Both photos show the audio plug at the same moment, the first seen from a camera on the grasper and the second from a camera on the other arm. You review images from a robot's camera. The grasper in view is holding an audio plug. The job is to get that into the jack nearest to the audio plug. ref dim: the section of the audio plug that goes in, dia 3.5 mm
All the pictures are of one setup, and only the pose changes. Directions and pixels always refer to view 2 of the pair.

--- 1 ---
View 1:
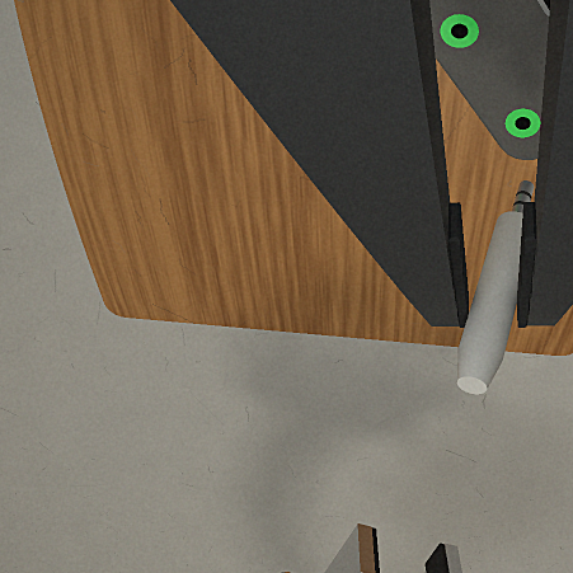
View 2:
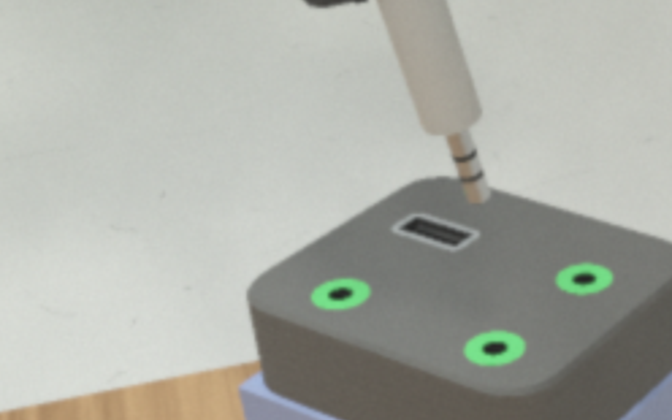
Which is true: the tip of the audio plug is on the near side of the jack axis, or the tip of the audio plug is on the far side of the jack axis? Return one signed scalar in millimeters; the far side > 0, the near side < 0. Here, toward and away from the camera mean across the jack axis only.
0.0
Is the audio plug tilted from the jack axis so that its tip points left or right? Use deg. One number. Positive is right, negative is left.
11
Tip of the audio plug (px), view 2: (479, 199)

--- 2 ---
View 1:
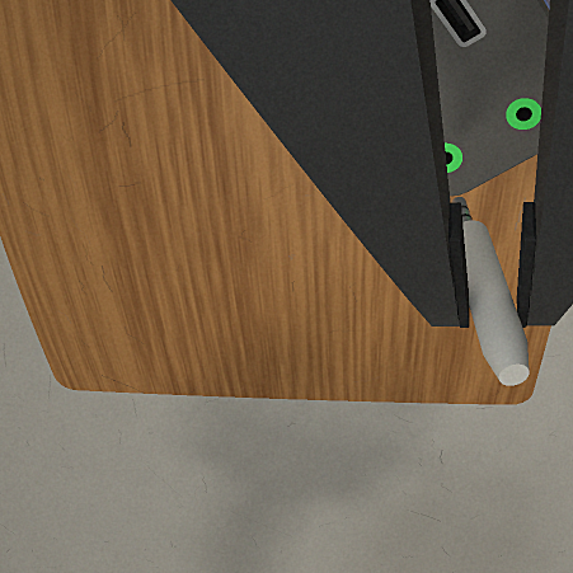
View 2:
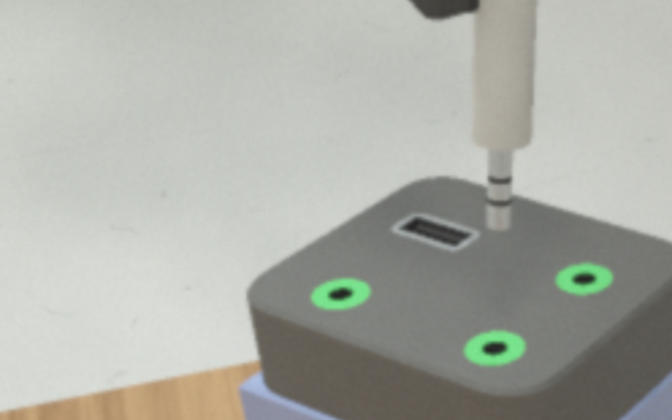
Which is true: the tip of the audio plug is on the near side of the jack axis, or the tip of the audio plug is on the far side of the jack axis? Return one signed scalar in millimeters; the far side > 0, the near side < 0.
0.7
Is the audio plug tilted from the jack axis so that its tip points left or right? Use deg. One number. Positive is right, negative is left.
-6
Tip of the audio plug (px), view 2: (498, 228)

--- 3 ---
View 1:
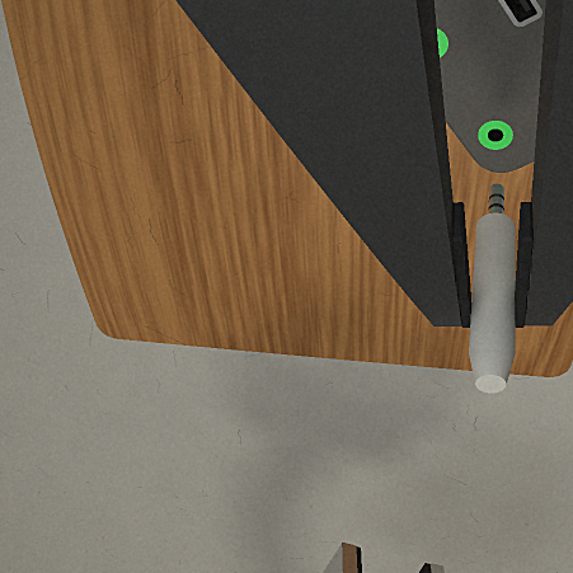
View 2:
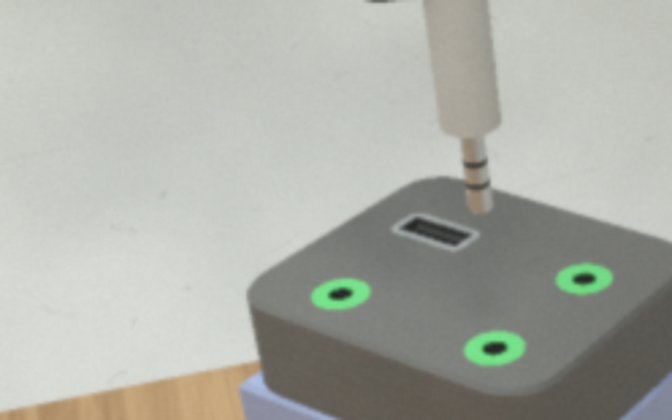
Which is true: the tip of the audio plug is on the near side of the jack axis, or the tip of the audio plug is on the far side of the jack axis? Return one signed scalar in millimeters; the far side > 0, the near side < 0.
0.3
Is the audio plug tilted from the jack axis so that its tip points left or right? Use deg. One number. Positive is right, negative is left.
1
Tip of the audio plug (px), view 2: (481, 209)

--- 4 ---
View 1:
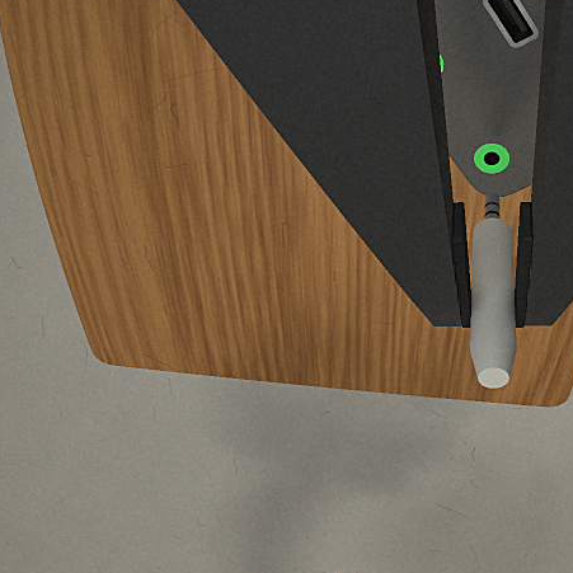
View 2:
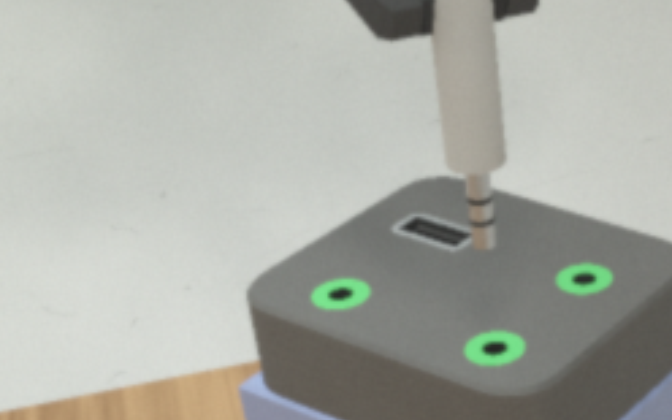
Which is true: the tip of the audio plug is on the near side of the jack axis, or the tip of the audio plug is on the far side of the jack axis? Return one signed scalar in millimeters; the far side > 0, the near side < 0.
0.0
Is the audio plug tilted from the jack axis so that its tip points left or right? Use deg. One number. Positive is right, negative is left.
0
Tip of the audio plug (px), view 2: (484, 247)

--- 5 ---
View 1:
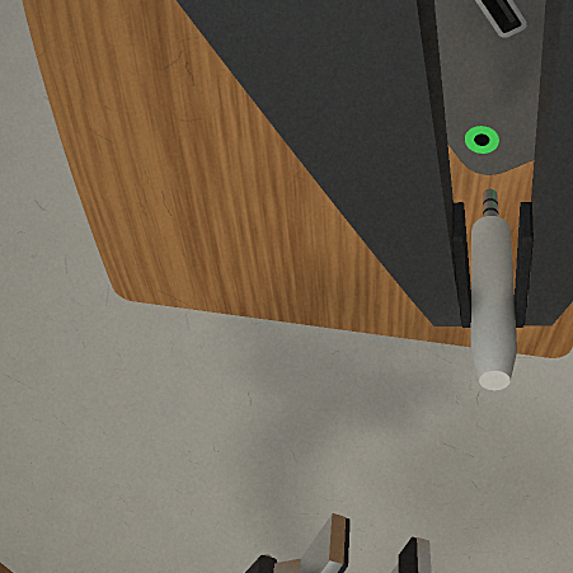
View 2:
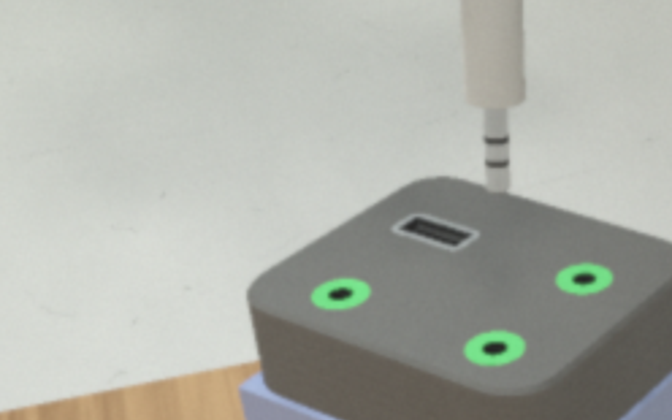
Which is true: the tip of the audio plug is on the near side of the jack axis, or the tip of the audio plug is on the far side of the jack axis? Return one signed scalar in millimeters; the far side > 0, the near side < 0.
3.6
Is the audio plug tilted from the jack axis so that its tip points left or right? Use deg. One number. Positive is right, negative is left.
-3
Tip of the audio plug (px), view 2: (498, 191)
